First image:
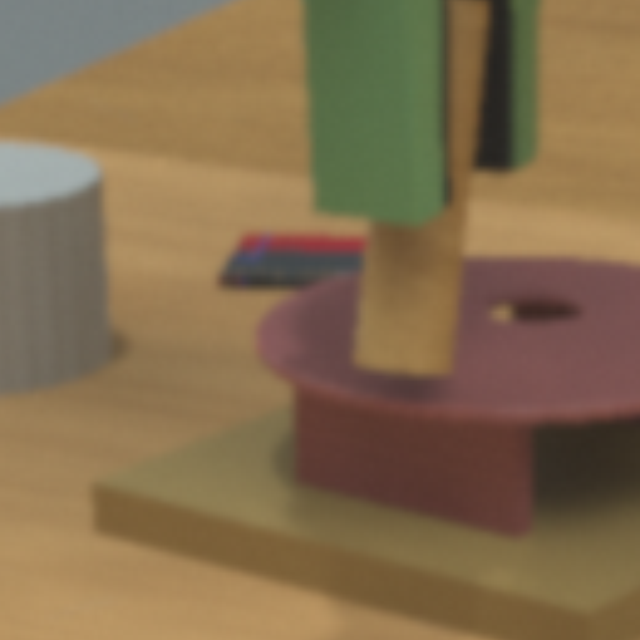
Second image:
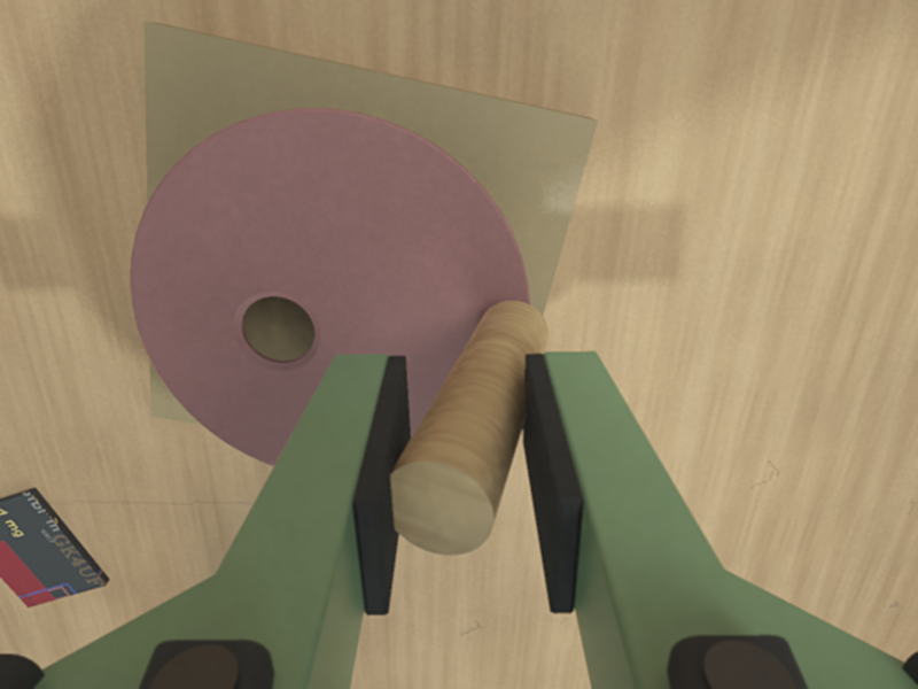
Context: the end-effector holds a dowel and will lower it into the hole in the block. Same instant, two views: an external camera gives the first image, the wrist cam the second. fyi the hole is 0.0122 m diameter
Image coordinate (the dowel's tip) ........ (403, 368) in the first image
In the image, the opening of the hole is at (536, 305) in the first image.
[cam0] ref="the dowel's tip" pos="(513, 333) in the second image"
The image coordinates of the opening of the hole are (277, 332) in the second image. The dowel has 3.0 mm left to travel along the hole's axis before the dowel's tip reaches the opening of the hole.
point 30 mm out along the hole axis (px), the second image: (208, 433)
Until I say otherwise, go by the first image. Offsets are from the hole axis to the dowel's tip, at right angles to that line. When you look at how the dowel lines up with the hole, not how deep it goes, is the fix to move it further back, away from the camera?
Yes
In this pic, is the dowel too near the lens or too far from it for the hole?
Too near
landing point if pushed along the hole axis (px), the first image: (403, 393)
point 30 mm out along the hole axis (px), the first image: (534, 71)
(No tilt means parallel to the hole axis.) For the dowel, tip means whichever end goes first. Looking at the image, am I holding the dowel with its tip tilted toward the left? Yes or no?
Yes
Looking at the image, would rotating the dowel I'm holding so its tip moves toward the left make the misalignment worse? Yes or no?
Yes
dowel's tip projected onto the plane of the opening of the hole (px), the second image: (512, 326)
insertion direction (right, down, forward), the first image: [-0.01, 0.92, 0.38]
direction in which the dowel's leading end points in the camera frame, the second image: [0.25, -0.41, 0.88]
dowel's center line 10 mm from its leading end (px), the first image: (411, 283)
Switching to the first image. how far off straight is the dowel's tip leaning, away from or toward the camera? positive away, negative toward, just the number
-13°
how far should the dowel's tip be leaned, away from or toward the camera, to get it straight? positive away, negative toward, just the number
+13°
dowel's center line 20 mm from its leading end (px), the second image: (487, 394)
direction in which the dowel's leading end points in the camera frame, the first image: [-0.11, 0.98, 0.16]
